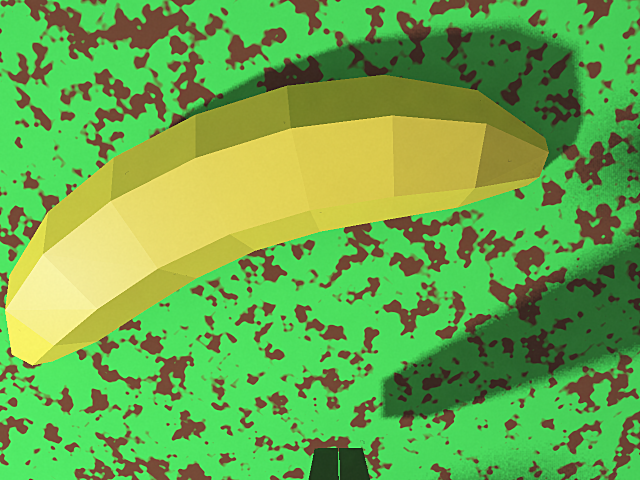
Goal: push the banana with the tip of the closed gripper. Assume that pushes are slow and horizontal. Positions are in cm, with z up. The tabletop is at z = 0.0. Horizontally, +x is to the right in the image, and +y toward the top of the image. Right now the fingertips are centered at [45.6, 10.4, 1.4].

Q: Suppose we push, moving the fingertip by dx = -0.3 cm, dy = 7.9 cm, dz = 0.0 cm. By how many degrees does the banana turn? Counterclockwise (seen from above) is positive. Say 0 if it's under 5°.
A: 26
